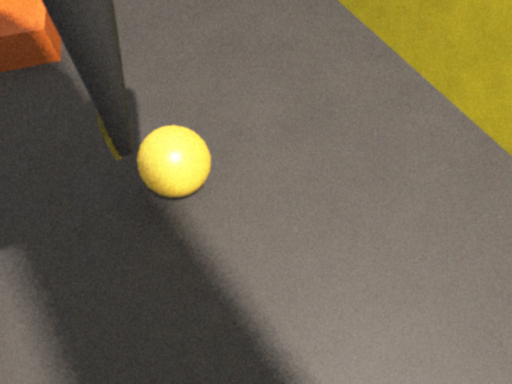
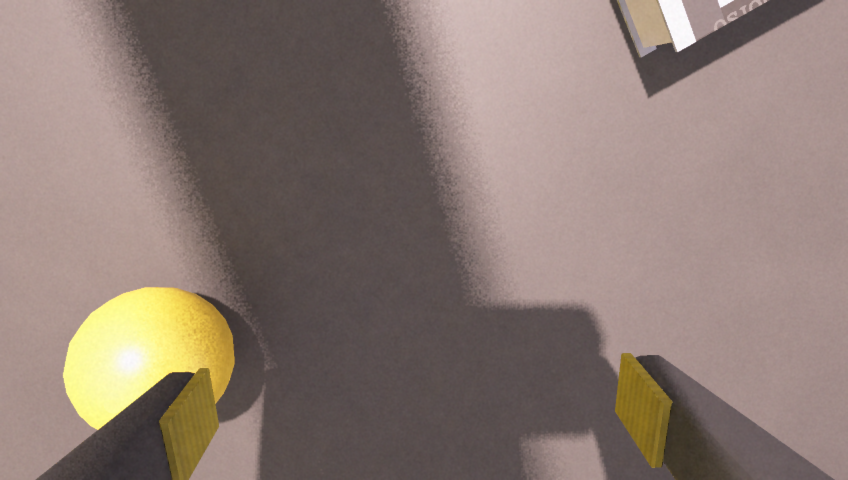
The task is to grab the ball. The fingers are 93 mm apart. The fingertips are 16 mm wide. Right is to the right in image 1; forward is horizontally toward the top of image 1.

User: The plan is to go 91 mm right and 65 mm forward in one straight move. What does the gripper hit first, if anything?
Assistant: Nothing
